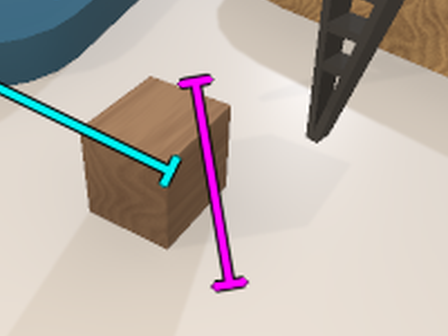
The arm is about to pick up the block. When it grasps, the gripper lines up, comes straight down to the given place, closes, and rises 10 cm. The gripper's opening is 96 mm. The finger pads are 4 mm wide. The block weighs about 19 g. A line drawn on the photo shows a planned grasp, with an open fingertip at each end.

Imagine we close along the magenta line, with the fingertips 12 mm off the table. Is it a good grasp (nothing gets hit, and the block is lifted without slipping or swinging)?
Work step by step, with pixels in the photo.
Open fingertips: (195, 81) and (229, 284)
Way in: clear.
The fingers overlap it by 20 mm from their tips.
They only catch its edge, so the first finger pushes it aside.
Answer: No
